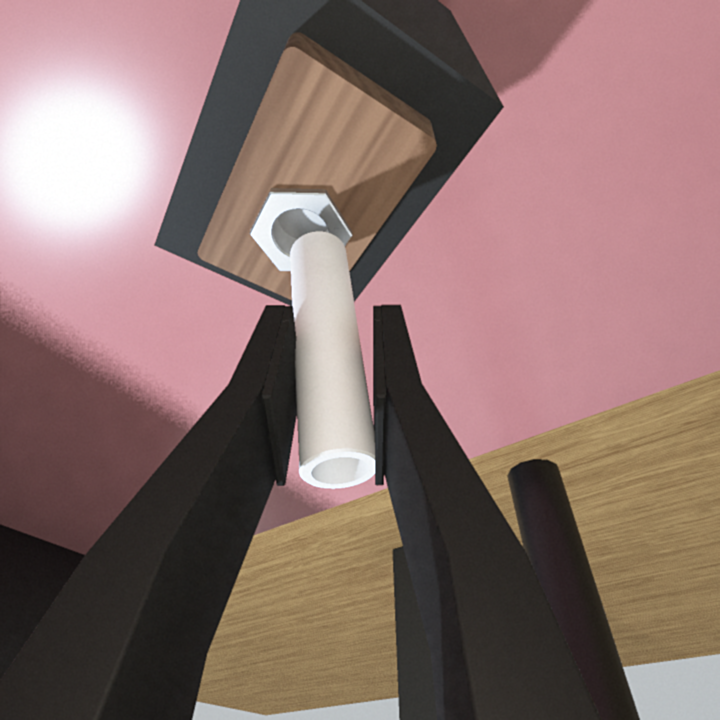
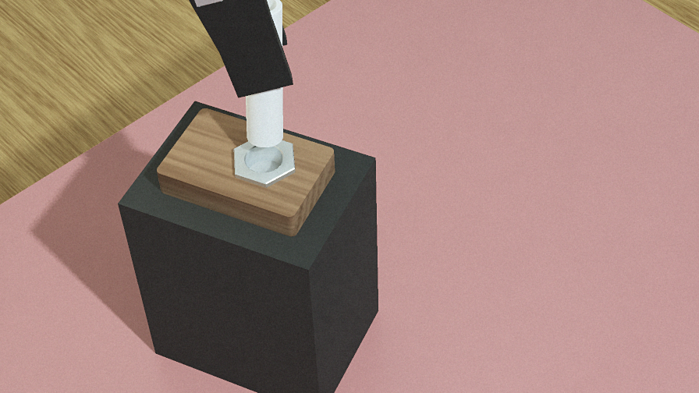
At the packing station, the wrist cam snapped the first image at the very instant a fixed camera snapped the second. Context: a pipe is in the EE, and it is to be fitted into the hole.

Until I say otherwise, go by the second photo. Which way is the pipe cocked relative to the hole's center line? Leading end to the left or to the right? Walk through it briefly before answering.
Leading end at (265, 136)
20 mm back along its center line: (264, 99)
If it were straight, that would be at (261, 103)
The difference has a component of 3.5 px to the right
At about 2.38 px/mm, that's 3.5 / 2.38 = 1.5 mm
Its rear end leans asin(1.5 / 20) = 4° that way, so its leading end points to the left
=> Left
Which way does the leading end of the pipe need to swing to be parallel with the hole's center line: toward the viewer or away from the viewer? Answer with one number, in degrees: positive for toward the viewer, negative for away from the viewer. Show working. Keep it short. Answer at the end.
If it were straight, the pipe would be seen about 44° from end-on
It's seen about 51° from end-on
Its rear end leans 51 - 44 = 7° away from the viewer, so its leading end points toward the viewer
=> -7
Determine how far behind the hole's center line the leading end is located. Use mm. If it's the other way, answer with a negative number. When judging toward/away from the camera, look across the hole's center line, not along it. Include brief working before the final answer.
The second photo: leading end at (265, 136), hole at (264, 158)
The first photo: leading end at (318, 254), hole at (300, 235)
Let g be the gap along the axis, d the offset away from the second photo's camera, and s the offset to the right in the second photo
s ≈ 1.5 mm
In the second photo it looks 9.4 mm out along the axis: 0.68 g + 0.73 d = 9.4
In the first photo it looks 5.7 mm across the axis (right is positive): 0.97 d + 0.24 s = 5.7
Solving: g = 7.9 mm, d = 5.5 mm
=> 5.5
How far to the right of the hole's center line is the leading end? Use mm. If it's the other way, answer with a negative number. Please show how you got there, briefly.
Leading end at (265, 136), hole at (264, 158)
Gap along the axis ≈ 7.8 mm
Pushed straight in, it lands at (266, 148)
Its miss has a component of 3.4 px to the right
Scale that way ≈ 2.31 px/mm
Offset = 3.4 / 2.31 = 1.5 mm
=> 1.5
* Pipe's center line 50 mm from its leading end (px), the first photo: (332, 399)
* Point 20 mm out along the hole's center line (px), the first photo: (293, 276)
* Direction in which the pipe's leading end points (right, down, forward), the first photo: [-0.12, -0.76, 0.64]
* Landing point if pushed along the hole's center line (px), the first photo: (320, 239)
